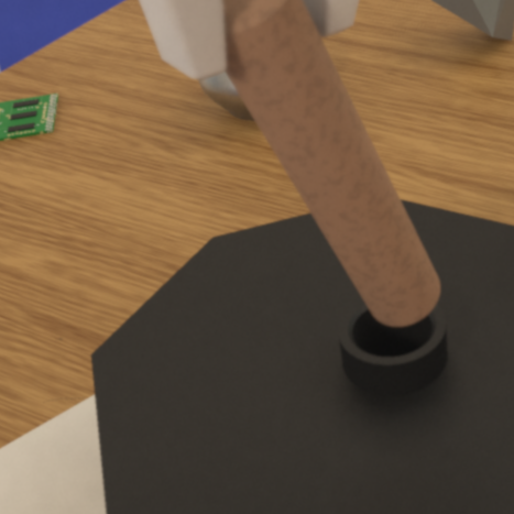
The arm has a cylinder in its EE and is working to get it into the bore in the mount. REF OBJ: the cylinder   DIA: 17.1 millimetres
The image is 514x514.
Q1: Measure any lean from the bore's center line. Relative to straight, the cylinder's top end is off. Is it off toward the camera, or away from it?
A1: toward

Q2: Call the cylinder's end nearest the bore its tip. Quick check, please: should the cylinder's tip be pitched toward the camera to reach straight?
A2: Yes
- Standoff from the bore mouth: 24.6 mm
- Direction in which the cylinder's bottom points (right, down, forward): [0.27, 0.64, 0.72]
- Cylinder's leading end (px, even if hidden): x=406, y=296
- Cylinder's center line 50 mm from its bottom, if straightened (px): x=389, y=106
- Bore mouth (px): x=392, y=325

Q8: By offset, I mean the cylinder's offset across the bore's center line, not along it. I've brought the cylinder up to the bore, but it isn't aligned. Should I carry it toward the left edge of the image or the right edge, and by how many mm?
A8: The left edge, 4.0 mm
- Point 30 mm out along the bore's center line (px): x=382, y=231
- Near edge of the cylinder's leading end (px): x=410, y=322
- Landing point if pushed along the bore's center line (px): x=412, y=375

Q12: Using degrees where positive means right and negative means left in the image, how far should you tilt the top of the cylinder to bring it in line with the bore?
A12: 14.2°

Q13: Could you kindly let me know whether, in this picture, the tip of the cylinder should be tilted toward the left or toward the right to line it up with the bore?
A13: The tip should be tilted toward the left.

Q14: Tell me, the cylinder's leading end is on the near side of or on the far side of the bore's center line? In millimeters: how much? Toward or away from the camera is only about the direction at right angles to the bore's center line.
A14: Near side, 18.0 mm

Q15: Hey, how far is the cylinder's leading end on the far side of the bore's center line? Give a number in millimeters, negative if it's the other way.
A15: -18.0
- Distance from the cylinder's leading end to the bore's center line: 18.4 mm
